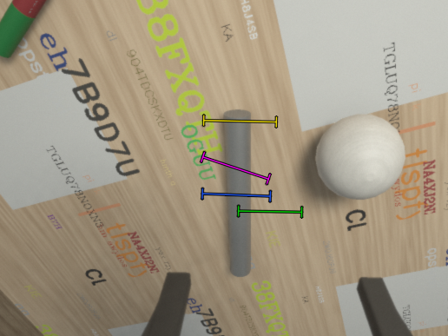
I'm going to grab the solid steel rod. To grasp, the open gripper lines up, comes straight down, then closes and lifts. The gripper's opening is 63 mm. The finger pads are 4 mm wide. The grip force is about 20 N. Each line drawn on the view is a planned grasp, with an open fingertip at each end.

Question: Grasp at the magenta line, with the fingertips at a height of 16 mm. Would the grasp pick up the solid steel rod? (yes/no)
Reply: no
